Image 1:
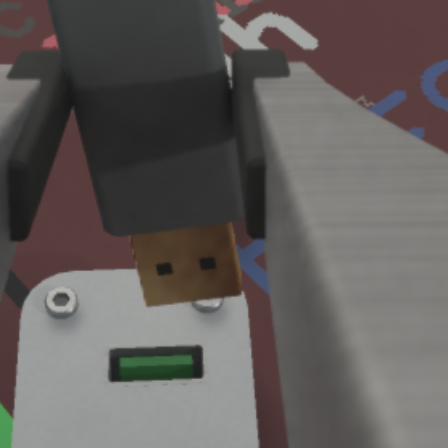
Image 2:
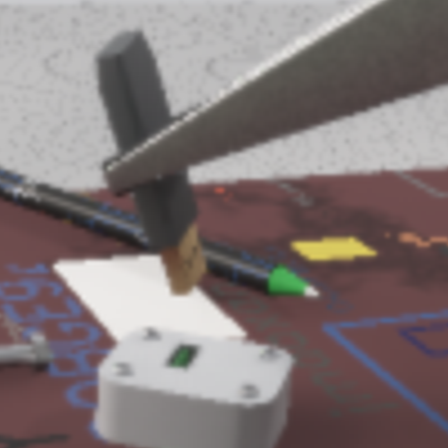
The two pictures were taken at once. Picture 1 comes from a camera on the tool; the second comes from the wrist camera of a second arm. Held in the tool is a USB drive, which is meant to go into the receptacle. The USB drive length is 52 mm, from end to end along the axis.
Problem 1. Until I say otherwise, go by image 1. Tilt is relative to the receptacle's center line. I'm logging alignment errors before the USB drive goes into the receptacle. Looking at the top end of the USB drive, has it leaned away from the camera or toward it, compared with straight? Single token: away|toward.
away

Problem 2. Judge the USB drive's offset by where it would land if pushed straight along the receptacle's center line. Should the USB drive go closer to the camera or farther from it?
Closer

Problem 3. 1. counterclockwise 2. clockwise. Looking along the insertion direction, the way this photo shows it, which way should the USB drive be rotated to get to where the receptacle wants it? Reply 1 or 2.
1

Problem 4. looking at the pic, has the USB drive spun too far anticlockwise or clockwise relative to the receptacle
clockwise

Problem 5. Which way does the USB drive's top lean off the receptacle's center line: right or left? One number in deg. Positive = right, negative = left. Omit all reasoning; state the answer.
-9

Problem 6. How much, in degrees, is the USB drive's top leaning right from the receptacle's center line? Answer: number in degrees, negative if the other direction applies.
-9
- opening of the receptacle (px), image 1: (155, 363)
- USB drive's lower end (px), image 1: (194, 290)
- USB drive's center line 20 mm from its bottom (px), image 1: (165, 157)
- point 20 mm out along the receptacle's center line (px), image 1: (151, 275)
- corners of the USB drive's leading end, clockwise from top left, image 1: (147, 285), (241, 273), (242, 296), (145, 308)
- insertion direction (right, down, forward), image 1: [-0.01, 0.72, 0.69]
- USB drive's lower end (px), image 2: (189, 282)
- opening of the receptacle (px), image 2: (183, 356)
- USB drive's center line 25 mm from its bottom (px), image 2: (157, 174)
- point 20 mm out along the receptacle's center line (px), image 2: (188, 268)
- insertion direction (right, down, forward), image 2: [-0.06, 0.87, 0.48]
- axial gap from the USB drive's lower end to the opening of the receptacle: 15 mm
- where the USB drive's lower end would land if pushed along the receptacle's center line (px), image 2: (185, 346)
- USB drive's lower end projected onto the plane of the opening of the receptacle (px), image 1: (194, 355)
